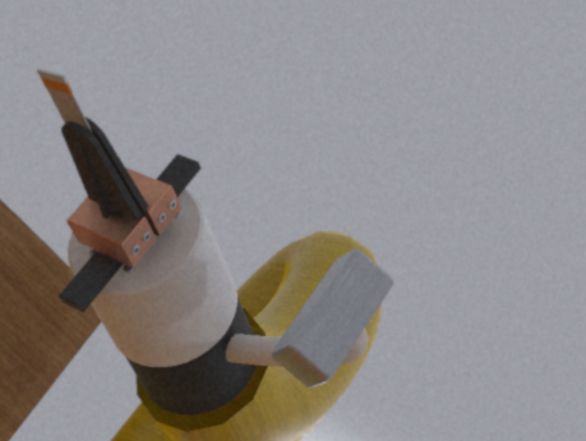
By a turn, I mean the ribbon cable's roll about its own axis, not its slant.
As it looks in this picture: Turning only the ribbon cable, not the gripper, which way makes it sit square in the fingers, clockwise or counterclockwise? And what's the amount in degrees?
4.5 deg clockwise
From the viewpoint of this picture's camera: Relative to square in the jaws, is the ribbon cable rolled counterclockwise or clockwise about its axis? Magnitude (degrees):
4.5 deg counterclockwise
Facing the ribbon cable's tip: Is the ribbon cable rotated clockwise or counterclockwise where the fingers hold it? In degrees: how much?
4.5 deg counterclockwise
